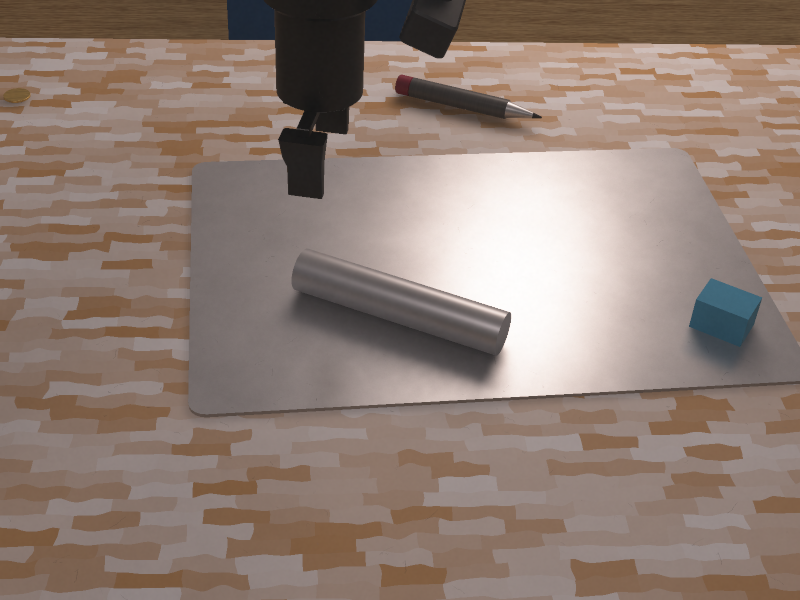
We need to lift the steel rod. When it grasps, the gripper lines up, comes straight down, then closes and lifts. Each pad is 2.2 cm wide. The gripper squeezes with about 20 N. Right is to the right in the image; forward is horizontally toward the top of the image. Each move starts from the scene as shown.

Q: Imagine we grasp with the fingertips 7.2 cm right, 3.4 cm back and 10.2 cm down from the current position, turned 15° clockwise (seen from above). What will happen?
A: It's held firmly, and lifts cleanly.

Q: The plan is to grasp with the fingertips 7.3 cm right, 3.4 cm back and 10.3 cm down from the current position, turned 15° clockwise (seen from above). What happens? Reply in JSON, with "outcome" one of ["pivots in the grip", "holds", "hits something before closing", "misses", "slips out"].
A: {"outcome": "holds"}

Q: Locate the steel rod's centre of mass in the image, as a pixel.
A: [399, 300]
